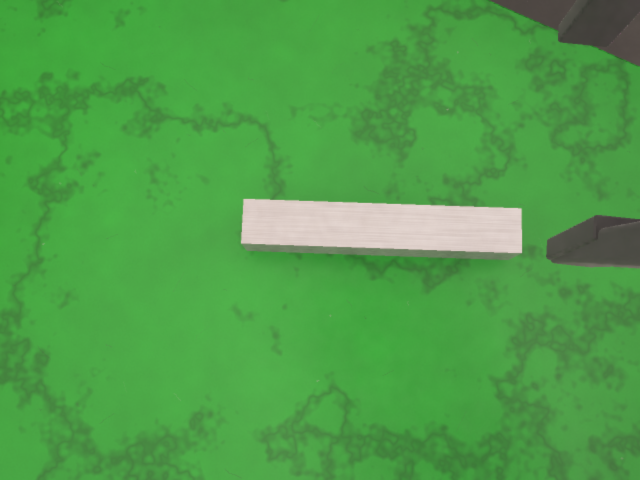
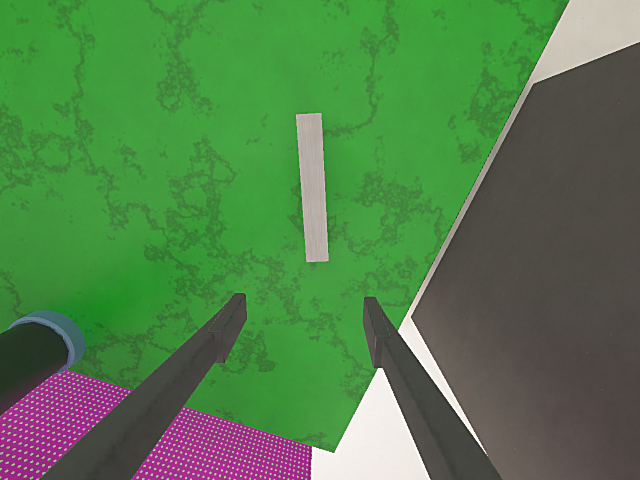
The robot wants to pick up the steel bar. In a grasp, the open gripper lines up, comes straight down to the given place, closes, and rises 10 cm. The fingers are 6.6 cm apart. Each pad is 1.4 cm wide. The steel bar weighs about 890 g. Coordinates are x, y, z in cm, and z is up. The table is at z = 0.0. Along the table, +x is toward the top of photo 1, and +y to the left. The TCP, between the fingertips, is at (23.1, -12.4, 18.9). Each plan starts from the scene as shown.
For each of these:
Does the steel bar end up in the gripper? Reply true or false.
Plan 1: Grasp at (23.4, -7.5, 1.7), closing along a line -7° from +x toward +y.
true
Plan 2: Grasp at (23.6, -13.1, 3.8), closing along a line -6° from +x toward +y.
false
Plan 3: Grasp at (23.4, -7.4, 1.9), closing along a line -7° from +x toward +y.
true
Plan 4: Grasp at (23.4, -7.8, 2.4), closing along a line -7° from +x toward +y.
true
